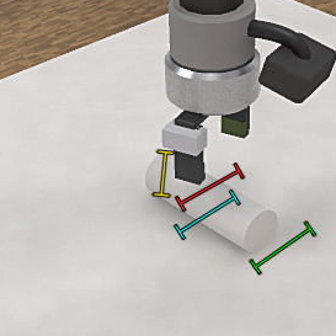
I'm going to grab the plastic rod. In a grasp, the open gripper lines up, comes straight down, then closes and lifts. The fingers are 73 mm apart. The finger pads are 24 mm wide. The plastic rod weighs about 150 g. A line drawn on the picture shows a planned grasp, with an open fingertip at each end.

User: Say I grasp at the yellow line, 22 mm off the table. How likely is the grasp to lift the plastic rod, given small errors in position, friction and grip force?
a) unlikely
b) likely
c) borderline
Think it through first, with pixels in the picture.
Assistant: Open fingertips: (161, 194) and (165, 152)
Way in: a finger hits the plastic rod at (173, 189).
Answer: a
